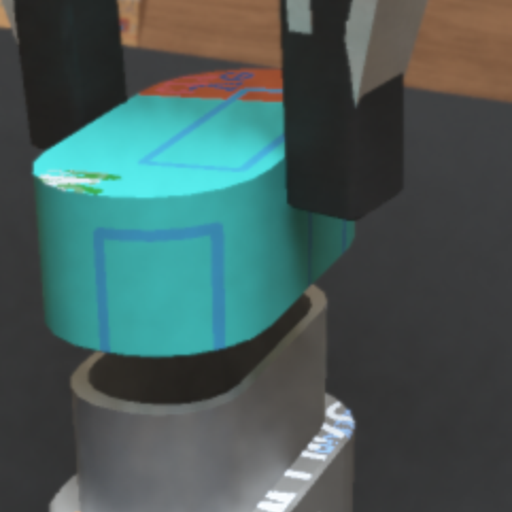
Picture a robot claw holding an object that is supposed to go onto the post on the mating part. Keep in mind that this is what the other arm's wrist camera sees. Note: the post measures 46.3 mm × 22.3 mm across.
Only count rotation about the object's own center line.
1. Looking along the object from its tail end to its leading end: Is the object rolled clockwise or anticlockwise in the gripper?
Anticlockwise
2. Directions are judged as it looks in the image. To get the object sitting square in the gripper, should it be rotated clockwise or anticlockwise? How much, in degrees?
16° clockwise
